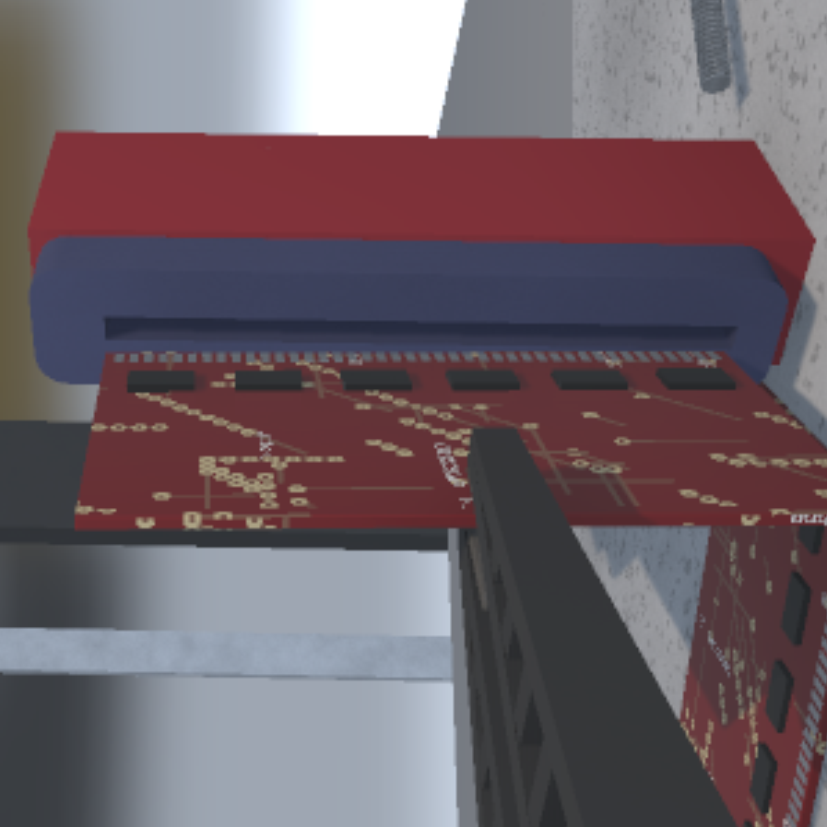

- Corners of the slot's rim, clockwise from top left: (104, 316), (737, 326), (731, 349), (105, 339)
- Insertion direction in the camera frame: [0.03, -0.62, 0.79]
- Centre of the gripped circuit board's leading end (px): (414, 357)
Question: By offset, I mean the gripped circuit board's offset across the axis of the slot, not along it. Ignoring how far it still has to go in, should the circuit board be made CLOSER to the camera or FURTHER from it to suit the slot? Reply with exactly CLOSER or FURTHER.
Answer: CLOSER
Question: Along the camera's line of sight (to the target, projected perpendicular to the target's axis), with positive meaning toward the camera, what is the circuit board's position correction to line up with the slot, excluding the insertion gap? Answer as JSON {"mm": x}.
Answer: {"mm": 2}
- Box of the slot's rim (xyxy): [104, 316, 737, 349]
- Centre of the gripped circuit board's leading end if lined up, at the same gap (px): (420, 345)
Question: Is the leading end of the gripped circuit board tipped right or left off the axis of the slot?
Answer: Left
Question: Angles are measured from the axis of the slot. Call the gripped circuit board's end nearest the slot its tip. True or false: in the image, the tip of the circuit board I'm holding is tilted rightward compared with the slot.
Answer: False
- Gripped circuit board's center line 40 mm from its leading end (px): (464, 474)
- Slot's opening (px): (418, 333)
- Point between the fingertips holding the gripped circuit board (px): (485, 482)
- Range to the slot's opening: 19.9 cm
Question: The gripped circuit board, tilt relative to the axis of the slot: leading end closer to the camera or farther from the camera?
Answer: Farther
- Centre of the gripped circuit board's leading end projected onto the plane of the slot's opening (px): (413, 344)
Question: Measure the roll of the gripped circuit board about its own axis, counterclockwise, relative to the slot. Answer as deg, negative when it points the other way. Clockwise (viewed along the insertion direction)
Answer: 0
